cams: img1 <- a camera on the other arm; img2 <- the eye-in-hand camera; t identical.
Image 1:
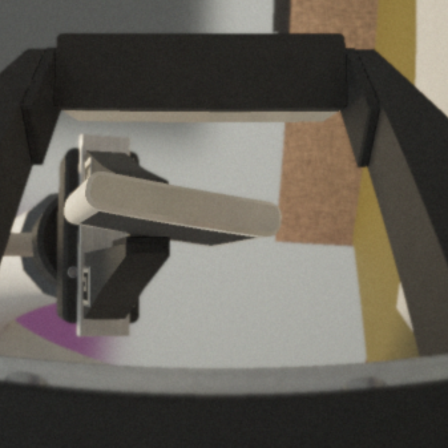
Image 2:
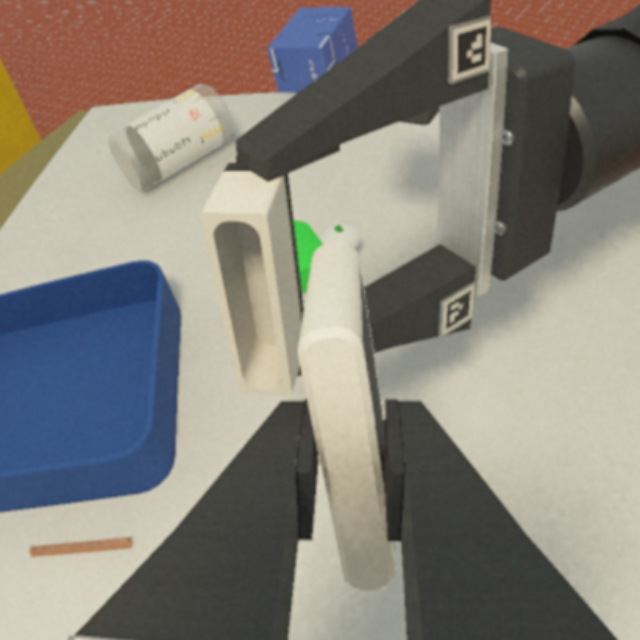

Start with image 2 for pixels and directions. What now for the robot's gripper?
Swing the grasped drive's back end 3° left and 21° away from the camera, pivoting on its leading end. Roll it 8° clockwise, as seen from its back end. Shift the grasped drive 26.7 mm left and 10.8 mm away from the camera. Then push it straight in.
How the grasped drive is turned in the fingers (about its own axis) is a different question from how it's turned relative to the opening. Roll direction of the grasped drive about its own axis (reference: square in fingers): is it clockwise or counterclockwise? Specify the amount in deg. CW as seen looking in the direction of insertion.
9° counterclockwise
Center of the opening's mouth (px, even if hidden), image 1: [200, 89]
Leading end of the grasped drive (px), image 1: [189, 205]
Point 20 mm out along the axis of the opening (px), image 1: [200, 101]
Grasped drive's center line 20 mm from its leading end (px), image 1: [168, 213]
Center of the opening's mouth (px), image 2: [250, 313]
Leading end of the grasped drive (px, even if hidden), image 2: [352, 356]
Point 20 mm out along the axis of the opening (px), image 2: [230, 369]
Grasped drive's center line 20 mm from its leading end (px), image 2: [352, 399]
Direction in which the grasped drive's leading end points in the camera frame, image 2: [0.09, -0.47, 0.88]
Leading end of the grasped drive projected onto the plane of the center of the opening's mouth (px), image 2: [361, 311]
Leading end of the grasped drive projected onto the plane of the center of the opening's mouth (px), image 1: [188, 206]
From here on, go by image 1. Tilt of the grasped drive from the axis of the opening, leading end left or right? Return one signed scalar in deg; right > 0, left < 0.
19
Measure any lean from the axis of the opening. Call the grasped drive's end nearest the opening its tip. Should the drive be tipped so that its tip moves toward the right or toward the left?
Its tip should move toward the left.
